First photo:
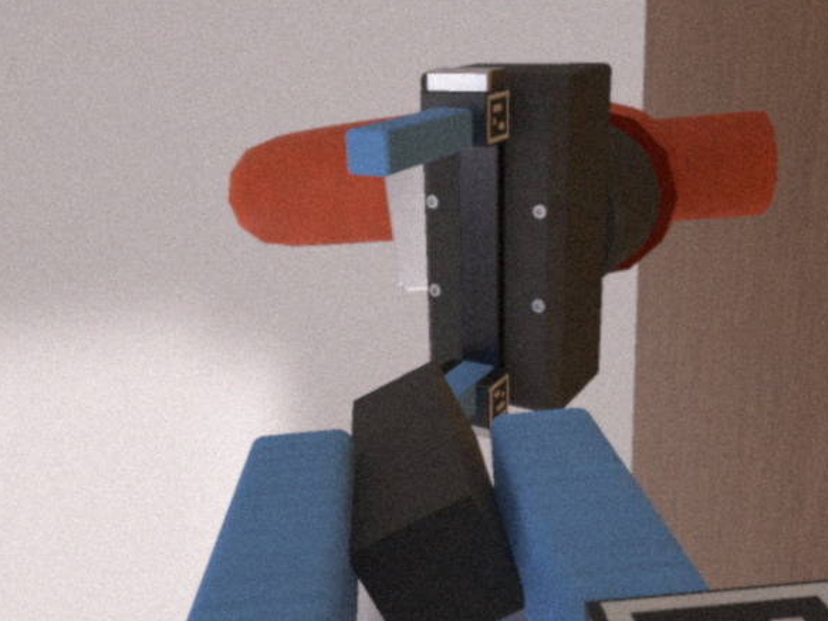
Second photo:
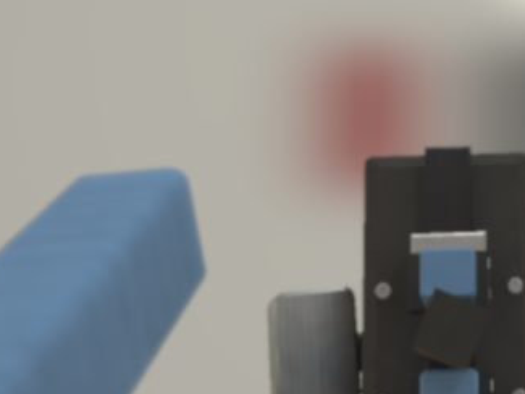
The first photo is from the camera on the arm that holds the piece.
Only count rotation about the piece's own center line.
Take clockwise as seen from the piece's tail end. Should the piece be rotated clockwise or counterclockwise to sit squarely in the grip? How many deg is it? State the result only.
clockwise, 22.9°
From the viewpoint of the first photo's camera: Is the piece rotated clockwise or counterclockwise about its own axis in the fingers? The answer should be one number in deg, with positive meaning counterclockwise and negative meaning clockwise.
22.9
